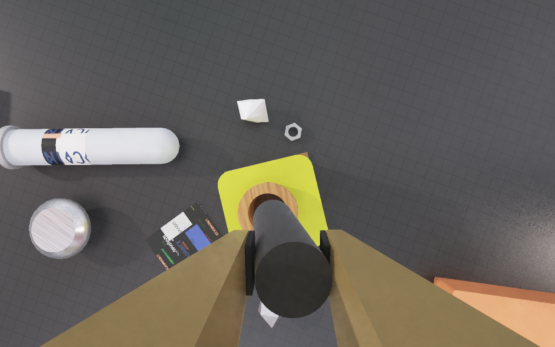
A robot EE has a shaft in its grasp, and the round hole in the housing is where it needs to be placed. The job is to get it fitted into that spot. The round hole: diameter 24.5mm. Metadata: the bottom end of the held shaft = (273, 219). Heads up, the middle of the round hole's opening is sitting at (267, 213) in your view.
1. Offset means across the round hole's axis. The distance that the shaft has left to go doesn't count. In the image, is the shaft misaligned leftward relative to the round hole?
No
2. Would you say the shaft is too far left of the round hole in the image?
No
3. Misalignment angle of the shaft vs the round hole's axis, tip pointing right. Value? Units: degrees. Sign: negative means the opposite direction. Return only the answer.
-5.0
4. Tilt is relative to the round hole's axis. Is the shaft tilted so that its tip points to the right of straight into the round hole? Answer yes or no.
no
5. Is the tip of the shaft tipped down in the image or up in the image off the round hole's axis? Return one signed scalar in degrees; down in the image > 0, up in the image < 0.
-3.4
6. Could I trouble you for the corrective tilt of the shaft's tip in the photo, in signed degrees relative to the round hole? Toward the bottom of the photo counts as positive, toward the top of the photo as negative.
+3.4°
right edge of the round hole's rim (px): (287, 213)
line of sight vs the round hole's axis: 5.7 deg
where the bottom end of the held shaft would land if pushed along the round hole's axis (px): (274, 215)
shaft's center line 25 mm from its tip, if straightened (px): (271, 225)
